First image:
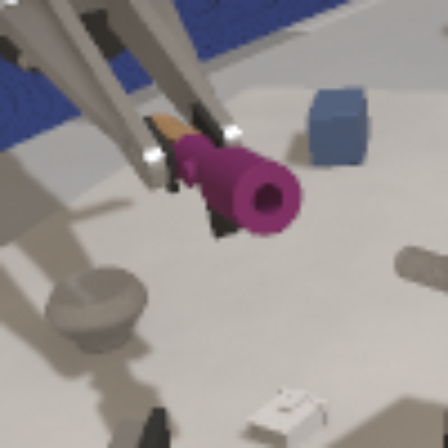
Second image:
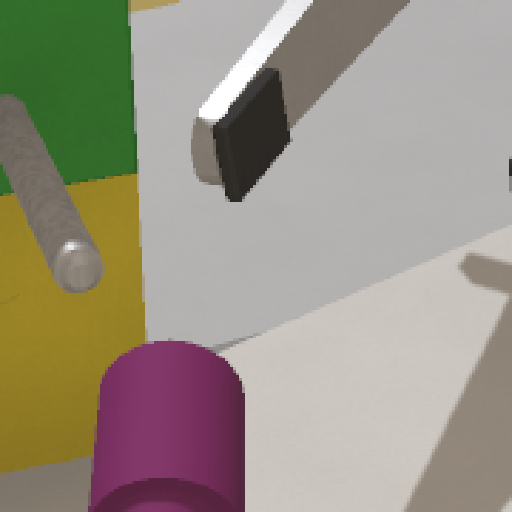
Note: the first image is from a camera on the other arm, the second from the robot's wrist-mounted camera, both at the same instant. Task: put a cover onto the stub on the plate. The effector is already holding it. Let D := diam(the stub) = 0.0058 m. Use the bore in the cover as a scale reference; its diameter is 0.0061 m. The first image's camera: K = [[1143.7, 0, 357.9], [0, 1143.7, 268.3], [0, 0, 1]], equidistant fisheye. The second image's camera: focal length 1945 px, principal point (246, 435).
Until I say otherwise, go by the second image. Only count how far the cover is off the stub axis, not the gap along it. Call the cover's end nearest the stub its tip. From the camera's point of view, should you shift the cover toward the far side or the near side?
The far side
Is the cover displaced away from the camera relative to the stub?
No
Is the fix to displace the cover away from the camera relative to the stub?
Yes
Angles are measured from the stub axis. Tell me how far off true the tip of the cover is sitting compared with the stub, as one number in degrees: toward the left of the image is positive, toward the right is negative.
-19°
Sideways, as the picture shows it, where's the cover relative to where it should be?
Too far right
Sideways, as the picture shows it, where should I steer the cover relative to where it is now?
Further left
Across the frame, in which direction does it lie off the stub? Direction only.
right
